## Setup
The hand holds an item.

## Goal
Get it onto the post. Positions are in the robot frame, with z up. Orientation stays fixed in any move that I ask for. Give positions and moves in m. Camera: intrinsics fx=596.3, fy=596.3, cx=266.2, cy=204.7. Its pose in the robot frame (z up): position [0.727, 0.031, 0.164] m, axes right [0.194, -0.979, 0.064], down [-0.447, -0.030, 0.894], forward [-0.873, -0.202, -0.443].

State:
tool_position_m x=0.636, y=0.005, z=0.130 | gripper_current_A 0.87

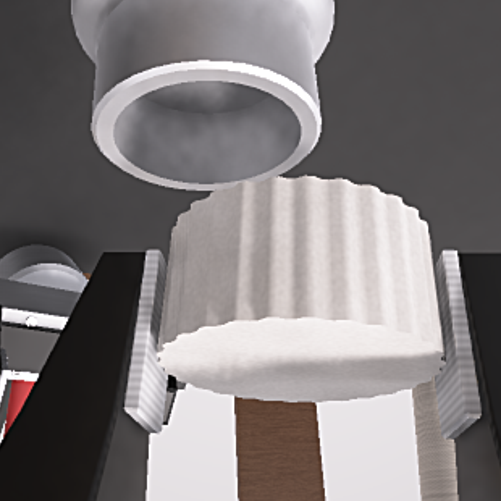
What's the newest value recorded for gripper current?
0.87 A
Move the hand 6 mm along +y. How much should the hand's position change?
x=0.000, y=0.006, z=0.000
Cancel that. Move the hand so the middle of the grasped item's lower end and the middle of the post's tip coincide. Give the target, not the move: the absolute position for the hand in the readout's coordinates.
x=0.645, y=0.021, z=0.115
